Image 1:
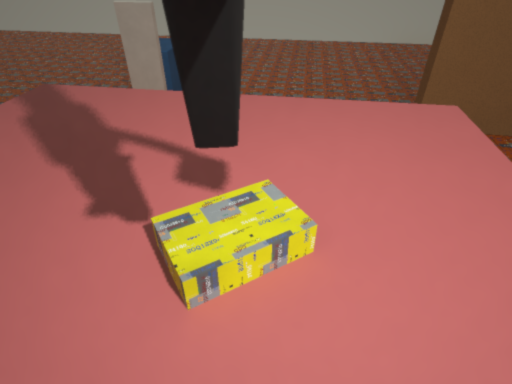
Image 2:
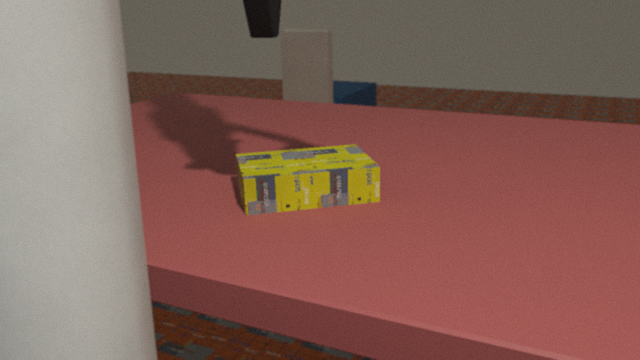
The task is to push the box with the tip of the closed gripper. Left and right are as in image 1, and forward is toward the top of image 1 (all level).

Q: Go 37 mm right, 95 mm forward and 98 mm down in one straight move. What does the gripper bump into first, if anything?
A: Nothing
